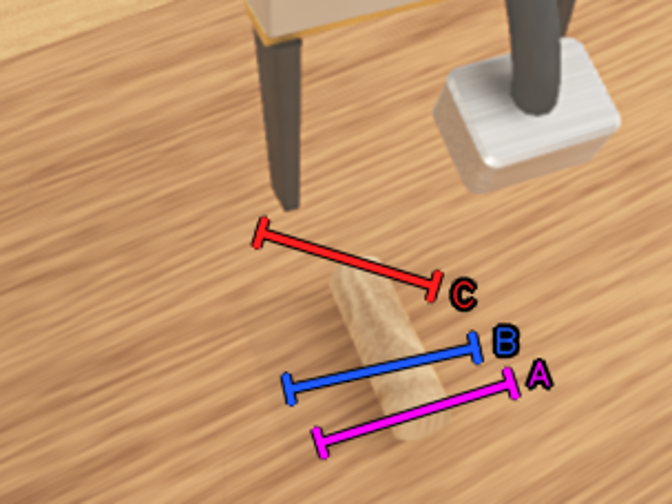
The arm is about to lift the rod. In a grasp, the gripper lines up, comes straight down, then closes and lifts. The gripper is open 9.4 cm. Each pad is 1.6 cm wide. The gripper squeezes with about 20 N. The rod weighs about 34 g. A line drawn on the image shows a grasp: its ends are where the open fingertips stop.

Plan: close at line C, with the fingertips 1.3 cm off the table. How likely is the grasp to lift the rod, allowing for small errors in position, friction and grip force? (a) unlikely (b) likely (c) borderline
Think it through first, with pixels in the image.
Open fingertips: (260, 232) and (434, 286)
Way in: clear.
The fingers overlap it by 1.5 cm from their tips.
They only catch its edge, so the first finger pushes it aside.
Answer: a
